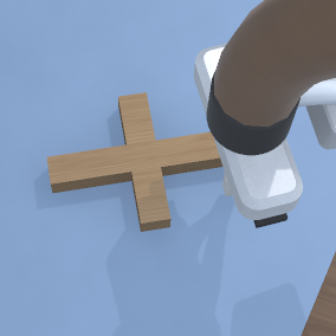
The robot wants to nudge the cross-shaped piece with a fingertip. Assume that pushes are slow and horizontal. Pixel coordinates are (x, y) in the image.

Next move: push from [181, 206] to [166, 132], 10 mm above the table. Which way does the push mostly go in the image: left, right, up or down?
up

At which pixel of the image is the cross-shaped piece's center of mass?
[143, 160]

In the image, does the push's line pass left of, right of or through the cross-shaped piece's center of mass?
Right of it

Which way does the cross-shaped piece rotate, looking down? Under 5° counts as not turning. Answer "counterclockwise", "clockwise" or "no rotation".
counterclockwise
